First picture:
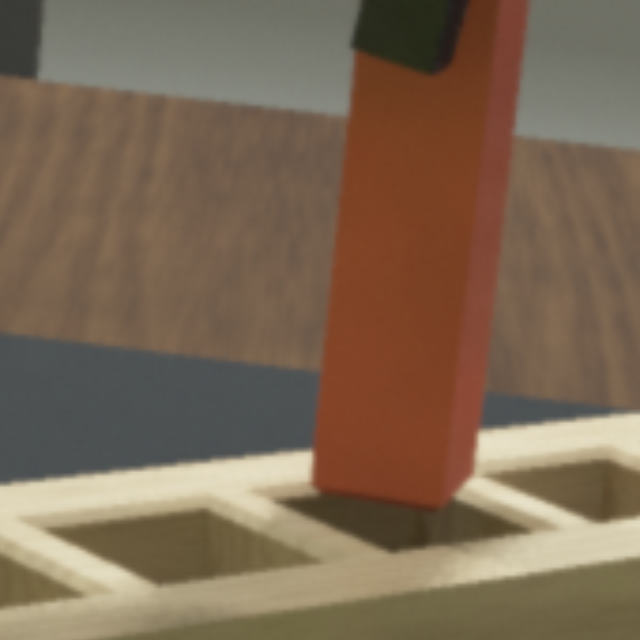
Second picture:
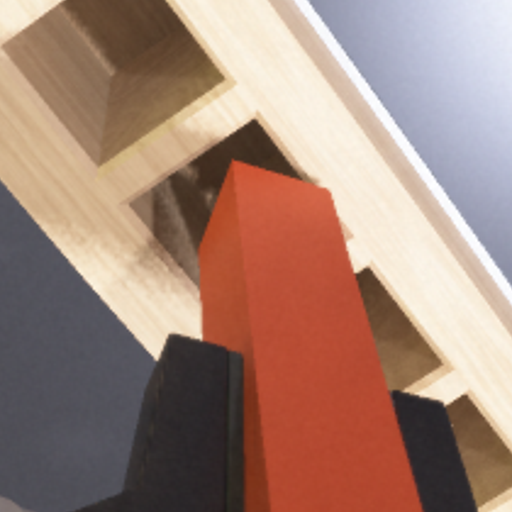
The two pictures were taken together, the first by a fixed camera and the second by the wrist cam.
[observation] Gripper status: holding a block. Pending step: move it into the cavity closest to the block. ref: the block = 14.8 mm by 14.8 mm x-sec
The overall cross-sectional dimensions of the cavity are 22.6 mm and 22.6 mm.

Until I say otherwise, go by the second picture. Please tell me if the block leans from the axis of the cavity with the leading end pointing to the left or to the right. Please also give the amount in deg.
0.5° right
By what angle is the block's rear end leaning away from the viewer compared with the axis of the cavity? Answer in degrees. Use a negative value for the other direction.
0.0
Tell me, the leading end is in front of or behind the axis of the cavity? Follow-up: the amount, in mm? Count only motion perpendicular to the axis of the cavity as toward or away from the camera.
1 mm in front
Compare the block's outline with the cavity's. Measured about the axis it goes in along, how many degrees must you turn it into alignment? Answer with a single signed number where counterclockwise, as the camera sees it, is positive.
-35.4 degrees
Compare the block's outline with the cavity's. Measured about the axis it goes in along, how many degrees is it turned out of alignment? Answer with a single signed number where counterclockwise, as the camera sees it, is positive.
+35.4 degrees
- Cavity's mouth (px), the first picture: (405, 509)
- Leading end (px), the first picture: (392, 487)
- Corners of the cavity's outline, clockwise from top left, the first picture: (259, 491), (418, 471), (550, 526), (391, 549)
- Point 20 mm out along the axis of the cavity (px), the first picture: (424, 333)
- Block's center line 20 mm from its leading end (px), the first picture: (411, 313)
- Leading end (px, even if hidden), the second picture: (263, 217)
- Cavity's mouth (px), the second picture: (236, 222)
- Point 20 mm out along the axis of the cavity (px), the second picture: (244, 286)
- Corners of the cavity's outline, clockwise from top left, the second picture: (127, 207), (255, 120), (343, 235), (218, 316)
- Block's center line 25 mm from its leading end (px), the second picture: (276, 300)
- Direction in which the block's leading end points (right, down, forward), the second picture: [-0.03, -0.27, 0.96]
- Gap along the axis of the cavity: 1 mm
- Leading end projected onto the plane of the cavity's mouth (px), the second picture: (262, 213)
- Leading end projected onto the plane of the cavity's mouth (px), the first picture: (391, 498)
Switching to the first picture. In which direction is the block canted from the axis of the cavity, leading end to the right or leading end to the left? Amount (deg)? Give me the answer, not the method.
0.2° left
